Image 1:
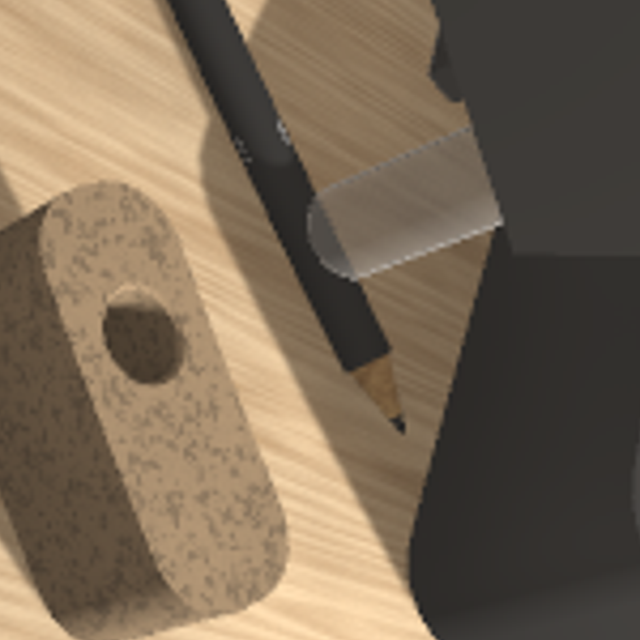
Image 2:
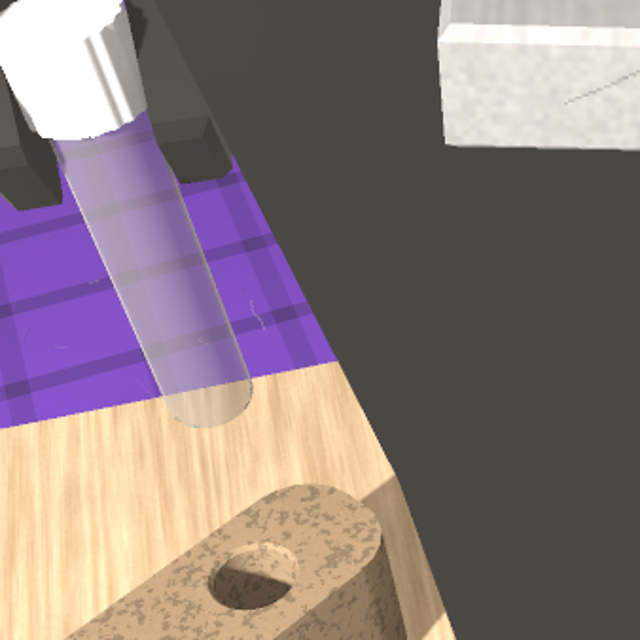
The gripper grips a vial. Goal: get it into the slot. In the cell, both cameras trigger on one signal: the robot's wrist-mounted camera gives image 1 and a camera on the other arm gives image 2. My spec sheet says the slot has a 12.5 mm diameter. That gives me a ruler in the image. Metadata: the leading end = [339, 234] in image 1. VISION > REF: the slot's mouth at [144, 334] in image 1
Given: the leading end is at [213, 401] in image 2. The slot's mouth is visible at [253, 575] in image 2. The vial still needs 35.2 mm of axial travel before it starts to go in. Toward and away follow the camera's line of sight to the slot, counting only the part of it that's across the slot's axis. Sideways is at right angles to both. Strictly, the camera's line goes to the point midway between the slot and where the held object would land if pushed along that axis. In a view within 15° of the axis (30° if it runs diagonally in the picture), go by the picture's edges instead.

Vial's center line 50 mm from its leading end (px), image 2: [66, 44]
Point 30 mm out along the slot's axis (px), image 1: [296, 262]
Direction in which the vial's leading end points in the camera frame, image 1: [-0.79, 0.28, 0.55]
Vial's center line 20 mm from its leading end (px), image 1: [461, 184]
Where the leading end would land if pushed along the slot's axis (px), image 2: [273, 580]

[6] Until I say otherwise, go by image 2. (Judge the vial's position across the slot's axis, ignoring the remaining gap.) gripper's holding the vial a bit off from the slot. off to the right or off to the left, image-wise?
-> to the right

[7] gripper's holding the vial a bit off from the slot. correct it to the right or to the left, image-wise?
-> to the left
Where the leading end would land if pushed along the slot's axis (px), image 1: [157, 320]

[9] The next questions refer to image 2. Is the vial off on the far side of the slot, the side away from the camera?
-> No

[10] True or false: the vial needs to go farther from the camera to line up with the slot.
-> True
